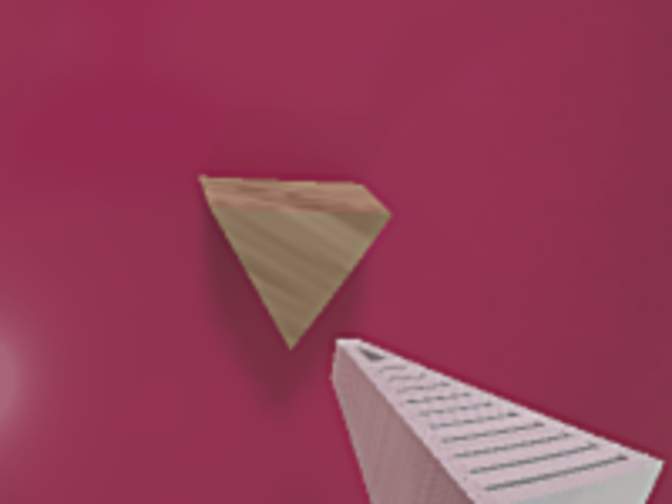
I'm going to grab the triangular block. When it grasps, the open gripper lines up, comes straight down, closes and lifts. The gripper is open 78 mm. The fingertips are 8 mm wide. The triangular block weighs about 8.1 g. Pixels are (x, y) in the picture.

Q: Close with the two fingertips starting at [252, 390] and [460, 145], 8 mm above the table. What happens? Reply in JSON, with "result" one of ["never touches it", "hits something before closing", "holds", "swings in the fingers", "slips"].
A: {"result": "never touches it"}
